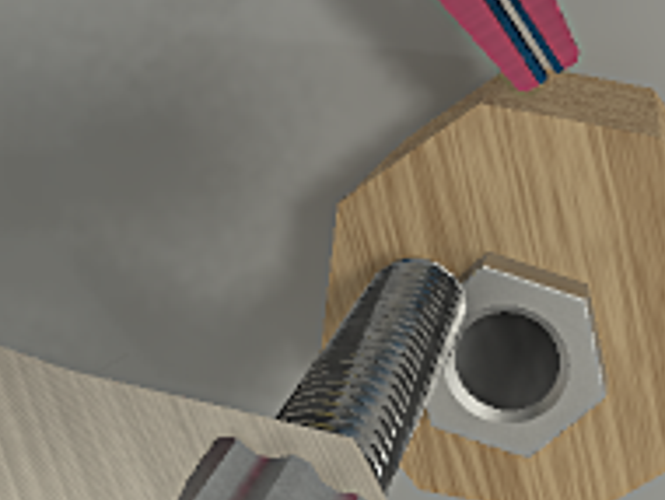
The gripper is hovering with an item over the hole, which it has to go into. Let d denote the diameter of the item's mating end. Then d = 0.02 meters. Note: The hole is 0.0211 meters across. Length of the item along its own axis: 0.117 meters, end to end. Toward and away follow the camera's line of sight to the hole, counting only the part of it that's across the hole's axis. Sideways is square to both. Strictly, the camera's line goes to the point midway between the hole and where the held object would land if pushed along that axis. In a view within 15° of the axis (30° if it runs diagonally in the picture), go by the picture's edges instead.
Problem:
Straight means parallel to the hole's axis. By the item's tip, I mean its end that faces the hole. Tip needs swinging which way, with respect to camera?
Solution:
Away from the camera.

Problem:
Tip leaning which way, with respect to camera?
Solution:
Toward the camera.

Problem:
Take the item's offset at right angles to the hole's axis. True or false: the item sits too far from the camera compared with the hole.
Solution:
False

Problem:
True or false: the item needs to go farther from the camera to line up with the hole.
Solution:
True

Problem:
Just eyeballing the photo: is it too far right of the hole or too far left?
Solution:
It's too far left.

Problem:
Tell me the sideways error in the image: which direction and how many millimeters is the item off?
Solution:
Left, 20.4 mm
